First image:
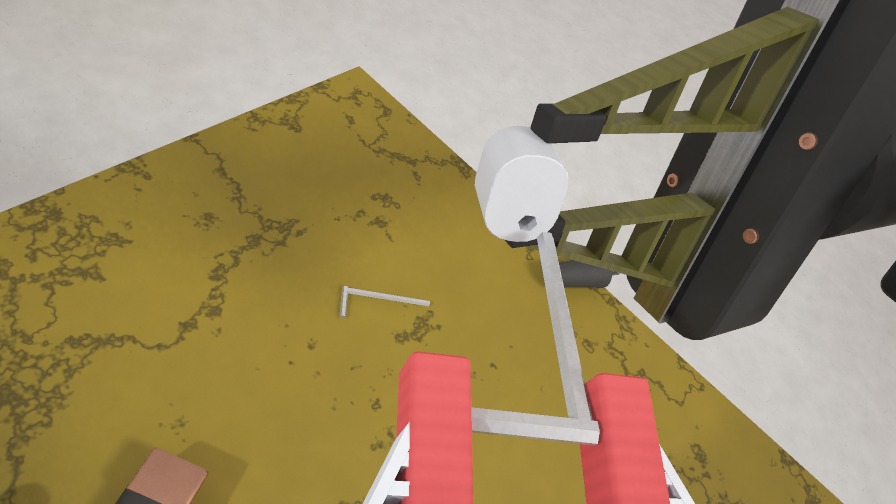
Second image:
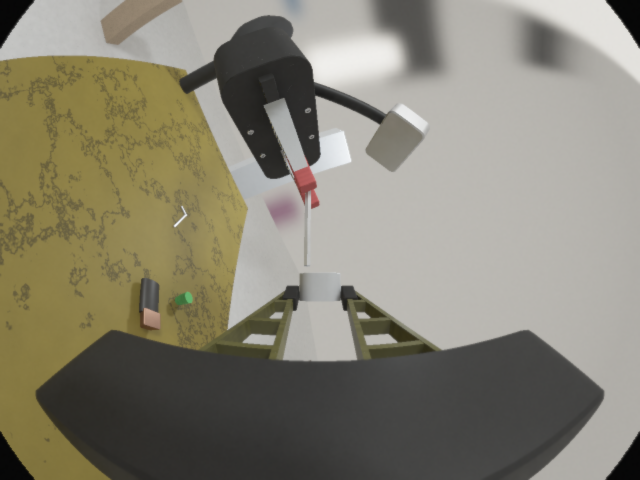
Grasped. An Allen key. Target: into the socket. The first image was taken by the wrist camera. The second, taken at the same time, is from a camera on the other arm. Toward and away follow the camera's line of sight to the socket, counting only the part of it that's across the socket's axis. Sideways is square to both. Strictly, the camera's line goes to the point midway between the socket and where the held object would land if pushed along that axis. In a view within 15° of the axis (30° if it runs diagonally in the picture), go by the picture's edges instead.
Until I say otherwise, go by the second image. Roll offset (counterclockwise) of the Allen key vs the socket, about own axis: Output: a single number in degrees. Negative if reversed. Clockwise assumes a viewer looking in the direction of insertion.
+4
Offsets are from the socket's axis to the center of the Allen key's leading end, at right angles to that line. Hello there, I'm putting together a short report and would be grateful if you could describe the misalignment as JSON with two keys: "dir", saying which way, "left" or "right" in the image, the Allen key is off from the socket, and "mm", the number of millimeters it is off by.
{"dir": "left", "mm": 1.4}
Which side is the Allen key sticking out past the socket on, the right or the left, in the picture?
left
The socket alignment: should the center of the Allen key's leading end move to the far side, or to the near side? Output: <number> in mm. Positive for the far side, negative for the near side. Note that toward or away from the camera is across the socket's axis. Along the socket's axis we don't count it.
+4.0
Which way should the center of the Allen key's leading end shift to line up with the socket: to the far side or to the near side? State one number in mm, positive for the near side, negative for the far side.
-4.0
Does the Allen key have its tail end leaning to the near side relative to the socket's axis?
no
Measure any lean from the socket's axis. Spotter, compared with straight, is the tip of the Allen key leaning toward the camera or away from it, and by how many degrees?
Toward the camera, 7°
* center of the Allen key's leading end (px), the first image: (545, 238)
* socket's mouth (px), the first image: (527, 223)
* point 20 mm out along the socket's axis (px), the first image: (546, 273)
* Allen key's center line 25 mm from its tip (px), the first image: (558, 303)
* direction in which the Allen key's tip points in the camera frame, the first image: [0.02, -0.58, 0.82]
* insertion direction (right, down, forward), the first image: [-0.11, -0.59, 0.80]
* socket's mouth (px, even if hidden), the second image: (309, 273)
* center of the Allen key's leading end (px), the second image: (307, 266)
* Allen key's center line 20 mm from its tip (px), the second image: (307, 233)
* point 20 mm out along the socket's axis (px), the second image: (309, 239)
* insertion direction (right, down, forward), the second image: [0.00, 0.98, -0.20]
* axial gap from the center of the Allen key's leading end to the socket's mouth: 3.8 mm
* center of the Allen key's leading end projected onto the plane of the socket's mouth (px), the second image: (307, 272)
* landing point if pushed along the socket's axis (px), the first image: (541, 229)
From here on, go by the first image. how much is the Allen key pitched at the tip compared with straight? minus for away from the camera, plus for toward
-4°
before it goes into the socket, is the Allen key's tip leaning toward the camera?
no
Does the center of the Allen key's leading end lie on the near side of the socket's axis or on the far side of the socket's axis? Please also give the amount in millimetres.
3.3 mm to the far side
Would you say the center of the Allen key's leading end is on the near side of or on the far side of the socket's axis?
far side
